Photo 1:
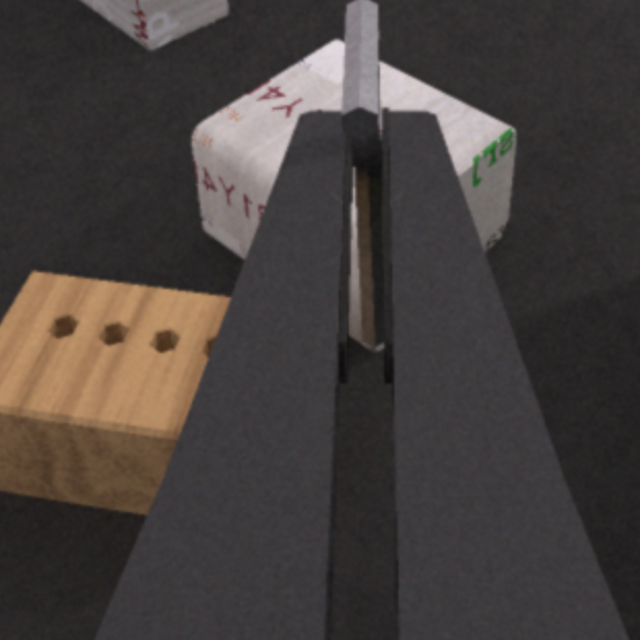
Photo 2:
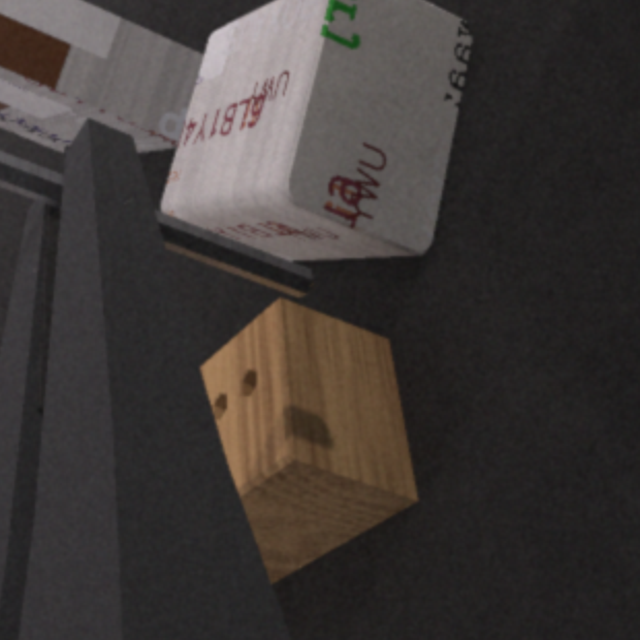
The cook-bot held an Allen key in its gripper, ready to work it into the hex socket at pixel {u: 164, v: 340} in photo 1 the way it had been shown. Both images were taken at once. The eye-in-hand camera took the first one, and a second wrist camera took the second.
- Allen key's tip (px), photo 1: [375, 337]
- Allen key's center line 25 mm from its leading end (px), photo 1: [369, 212]
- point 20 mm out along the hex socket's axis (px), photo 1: [148, 249]
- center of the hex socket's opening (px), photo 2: [219, 406]
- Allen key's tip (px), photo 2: [306, 283]
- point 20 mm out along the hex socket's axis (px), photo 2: [108, 368]
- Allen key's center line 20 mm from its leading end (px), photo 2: [178, 235]
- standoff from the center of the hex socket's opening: 6.8 mm
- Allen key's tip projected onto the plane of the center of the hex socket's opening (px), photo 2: [346, 299]
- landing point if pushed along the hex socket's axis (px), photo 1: [375, 367]
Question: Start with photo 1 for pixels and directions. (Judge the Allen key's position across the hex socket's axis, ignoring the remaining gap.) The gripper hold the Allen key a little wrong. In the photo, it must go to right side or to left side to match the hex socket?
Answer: Left side
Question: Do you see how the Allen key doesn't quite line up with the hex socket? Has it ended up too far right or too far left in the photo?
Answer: It's ended up too far right.
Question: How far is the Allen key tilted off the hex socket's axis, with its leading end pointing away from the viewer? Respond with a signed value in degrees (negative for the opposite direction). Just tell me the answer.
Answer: -1
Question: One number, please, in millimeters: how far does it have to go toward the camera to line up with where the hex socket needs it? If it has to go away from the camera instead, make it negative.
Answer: -10.4 mm
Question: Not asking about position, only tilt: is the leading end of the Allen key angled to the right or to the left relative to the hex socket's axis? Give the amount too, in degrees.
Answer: 1° right
